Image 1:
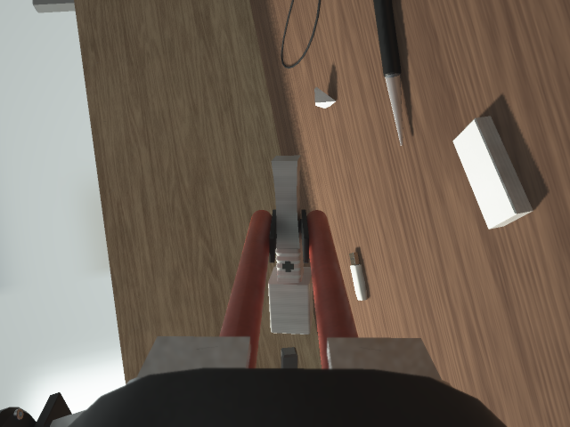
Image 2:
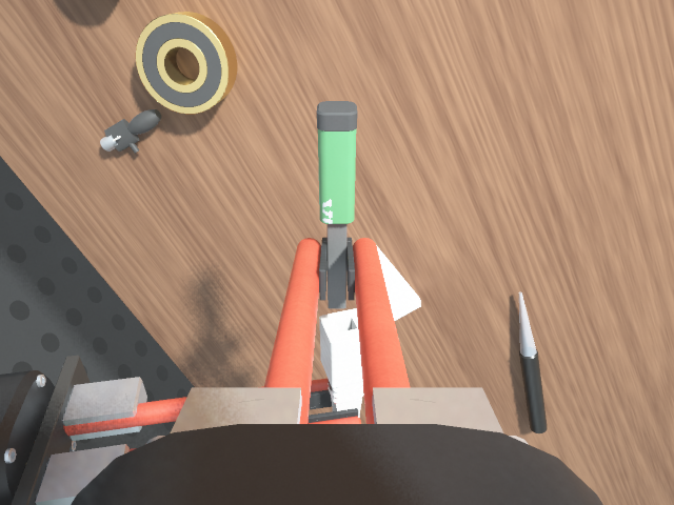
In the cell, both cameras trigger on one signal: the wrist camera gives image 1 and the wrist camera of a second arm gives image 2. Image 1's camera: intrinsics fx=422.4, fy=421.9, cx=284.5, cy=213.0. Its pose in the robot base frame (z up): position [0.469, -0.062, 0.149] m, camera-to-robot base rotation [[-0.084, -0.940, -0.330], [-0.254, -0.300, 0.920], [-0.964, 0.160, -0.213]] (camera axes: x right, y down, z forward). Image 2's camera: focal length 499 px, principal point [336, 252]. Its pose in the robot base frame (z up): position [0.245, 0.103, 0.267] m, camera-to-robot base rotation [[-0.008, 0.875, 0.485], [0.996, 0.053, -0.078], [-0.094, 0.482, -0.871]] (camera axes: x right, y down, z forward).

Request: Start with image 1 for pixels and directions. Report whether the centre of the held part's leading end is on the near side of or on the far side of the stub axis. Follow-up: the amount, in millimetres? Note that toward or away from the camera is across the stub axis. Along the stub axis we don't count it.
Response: 4 mm to the far side
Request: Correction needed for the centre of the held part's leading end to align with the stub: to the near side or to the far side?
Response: Near side
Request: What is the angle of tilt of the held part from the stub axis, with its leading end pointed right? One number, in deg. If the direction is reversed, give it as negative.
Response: +2
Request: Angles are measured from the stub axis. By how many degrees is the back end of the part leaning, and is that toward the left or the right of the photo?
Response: 2°, toward the left.
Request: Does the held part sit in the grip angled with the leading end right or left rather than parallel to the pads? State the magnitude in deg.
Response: 2 deg right
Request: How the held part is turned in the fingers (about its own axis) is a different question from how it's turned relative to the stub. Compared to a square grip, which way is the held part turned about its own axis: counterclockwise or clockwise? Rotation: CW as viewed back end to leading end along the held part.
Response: Clockwise
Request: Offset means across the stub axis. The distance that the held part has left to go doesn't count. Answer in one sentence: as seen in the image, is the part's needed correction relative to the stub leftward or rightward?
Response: Its needed correction is leftward.
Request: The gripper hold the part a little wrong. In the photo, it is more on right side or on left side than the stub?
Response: Right side
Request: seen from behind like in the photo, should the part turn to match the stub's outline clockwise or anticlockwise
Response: anticlockwise
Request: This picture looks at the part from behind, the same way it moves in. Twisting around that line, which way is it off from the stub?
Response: Clockwise.
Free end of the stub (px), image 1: [289, 350]
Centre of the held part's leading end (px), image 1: [292, 323]
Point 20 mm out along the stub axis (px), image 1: [289, 310]
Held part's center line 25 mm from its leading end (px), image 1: [290, 271]
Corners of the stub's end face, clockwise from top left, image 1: [282, 347], [294, 346], [296, 354], [284, 355]
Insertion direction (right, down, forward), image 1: [0.00, 0.95, 0.31]
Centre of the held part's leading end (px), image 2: [345, 324]
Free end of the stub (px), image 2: [336, 304]
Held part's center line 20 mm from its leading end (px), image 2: [345, 362]
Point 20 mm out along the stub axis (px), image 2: [336, 343]
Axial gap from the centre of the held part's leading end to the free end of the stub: 12 mm
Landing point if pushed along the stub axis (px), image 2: [346, 300]
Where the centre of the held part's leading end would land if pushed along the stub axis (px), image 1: [292, 345]
